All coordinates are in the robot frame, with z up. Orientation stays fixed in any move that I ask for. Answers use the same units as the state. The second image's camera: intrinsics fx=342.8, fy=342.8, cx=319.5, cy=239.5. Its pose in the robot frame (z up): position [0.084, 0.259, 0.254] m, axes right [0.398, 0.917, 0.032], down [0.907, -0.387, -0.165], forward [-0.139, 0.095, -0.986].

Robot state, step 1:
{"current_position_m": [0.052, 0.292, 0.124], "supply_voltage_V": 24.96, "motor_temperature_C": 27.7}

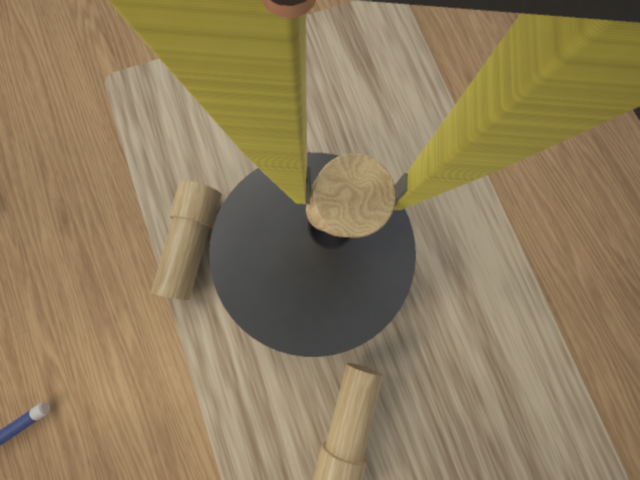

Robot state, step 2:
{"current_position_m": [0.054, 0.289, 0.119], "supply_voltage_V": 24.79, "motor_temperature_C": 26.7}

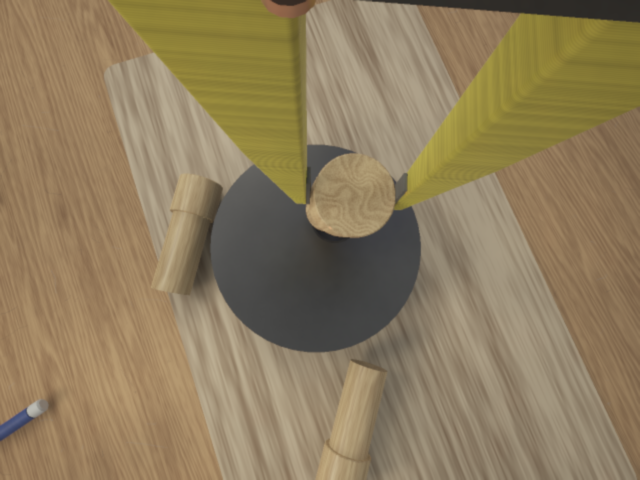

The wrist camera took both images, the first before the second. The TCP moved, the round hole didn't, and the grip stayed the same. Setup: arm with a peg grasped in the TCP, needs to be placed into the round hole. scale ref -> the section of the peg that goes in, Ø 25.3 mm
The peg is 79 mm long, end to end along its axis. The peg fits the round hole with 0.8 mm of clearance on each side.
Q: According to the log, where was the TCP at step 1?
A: [0.052, 0.292, 0.124]
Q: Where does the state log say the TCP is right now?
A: [0.054, 0.289, 0.119]
